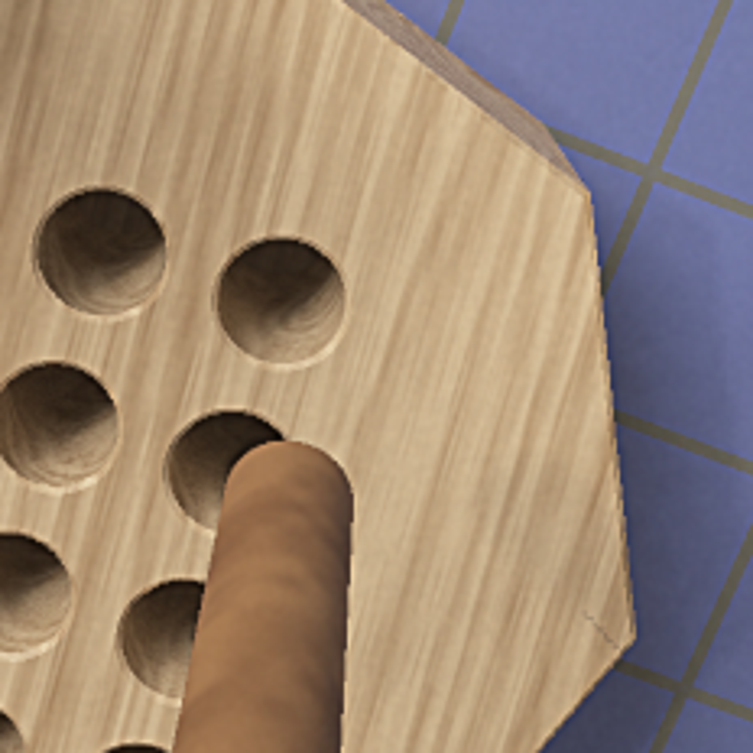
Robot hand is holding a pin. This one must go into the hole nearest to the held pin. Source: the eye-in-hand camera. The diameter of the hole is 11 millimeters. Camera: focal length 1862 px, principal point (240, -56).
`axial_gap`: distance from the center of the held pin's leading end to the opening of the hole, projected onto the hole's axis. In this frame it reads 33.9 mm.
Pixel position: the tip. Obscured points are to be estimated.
(288, 501)

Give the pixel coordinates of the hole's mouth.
(281, 303)

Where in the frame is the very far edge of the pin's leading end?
(291, 562)

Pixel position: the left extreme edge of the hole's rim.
(217, 305)

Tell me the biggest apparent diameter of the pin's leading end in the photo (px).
130

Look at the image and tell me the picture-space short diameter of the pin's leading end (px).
121

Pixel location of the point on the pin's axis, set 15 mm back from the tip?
(274, 618)

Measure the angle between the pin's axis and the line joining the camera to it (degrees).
26.2

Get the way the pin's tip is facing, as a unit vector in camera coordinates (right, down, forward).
[0.08, -0.16, 0.98]

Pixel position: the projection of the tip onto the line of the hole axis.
(287, 465)

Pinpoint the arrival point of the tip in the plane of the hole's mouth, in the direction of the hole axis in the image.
(282, 332)

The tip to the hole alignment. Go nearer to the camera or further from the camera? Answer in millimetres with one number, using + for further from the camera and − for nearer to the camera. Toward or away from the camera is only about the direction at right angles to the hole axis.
-2.6

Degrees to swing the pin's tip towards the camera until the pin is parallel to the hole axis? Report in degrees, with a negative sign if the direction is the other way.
-1.9

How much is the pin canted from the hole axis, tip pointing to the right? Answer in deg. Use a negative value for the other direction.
4.3

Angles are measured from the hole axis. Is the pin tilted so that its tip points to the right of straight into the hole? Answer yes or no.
yes
